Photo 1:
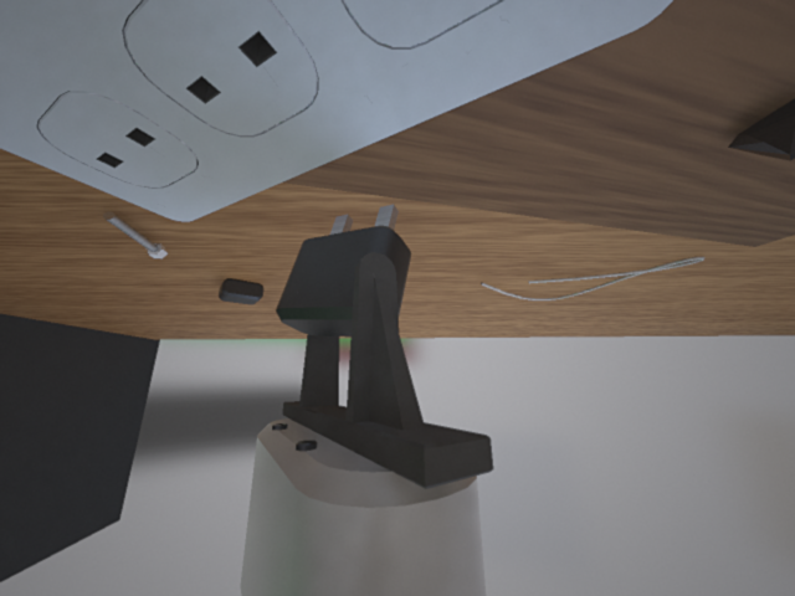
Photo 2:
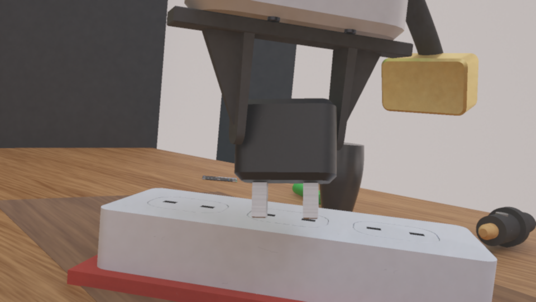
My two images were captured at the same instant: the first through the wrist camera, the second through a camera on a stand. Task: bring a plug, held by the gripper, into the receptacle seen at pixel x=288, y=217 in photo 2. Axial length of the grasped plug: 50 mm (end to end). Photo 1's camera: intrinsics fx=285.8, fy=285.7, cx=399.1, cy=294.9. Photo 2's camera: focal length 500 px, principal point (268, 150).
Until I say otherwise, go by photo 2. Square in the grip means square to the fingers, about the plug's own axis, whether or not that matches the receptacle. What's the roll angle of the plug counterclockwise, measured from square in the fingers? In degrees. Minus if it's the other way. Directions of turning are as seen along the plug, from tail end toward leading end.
-31
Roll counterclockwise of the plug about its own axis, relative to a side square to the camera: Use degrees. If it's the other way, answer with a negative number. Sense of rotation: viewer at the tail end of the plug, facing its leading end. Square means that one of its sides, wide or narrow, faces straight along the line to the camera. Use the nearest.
-7
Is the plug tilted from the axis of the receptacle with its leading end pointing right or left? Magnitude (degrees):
right, 5 degrees
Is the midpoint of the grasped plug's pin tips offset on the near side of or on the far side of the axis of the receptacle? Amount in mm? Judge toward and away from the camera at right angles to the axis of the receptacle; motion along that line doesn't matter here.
near side, 57 mm
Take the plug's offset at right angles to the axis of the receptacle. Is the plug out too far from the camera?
No
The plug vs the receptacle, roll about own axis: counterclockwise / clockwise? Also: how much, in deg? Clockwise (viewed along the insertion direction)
0 degrees
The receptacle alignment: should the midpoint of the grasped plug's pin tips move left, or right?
right
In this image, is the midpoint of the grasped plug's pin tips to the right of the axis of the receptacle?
no
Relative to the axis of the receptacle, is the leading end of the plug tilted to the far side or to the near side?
near side
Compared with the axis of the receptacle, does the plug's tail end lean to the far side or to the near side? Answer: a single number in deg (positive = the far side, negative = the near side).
13
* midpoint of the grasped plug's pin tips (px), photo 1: (366, 213)
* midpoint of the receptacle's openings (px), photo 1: (228, 71)
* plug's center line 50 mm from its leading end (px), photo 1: (331, 327)
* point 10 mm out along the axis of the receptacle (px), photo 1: (222, 101)
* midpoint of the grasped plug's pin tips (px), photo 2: (284, 218)
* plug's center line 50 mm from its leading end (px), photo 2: (286, 104)
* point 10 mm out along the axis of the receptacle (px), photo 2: (290, 199)
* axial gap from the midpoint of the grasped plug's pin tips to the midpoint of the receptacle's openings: 12 mm
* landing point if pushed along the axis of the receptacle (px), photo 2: (282, 244)
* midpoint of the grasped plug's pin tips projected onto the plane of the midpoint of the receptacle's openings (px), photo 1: (366, 189)
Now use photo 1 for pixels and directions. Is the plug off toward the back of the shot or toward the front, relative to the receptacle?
Toward the back
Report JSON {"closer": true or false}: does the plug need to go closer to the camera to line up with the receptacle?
{"closer": true}
